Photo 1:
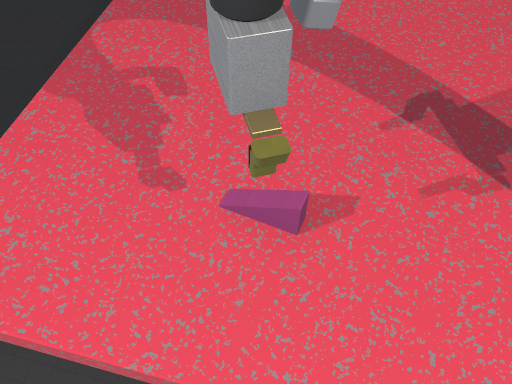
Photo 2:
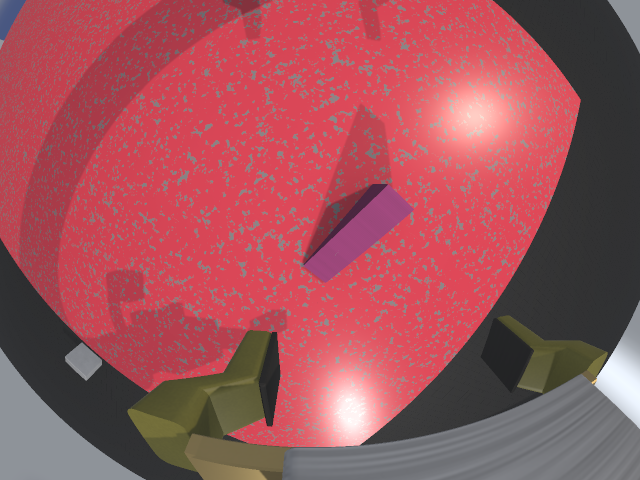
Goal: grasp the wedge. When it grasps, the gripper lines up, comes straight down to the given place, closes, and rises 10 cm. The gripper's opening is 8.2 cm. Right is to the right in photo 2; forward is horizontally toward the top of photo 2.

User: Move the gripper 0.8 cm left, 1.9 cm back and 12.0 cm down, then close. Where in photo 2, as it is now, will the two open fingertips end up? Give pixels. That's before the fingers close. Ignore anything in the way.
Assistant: (289, 279) and (388, 279)

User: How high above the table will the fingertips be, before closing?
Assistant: 0.7 cm

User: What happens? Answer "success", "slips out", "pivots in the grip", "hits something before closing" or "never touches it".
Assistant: slips out

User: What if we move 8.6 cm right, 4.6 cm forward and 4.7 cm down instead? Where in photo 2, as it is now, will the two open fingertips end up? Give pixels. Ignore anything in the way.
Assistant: (456, 207) and (549, 216)

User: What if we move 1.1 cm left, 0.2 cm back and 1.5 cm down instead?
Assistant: (257, 334) and (448, 328)

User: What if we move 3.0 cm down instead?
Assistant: (287, 313) and (454, 307)

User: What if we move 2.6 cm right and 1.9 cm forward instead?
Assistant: (357, 305) and (538, 289)

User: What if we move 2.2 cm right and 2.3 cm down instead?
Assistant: (337, 320) and (494, 307)

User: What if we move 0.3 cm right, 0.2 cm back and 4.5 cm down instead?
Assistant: (296, 303) and (446, 298)

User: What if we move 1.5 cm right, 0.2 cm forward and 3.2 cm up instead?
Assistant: (327, 426) and (560, 370)

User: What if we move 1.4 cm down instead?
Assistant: (283, 332) and (470, 322)
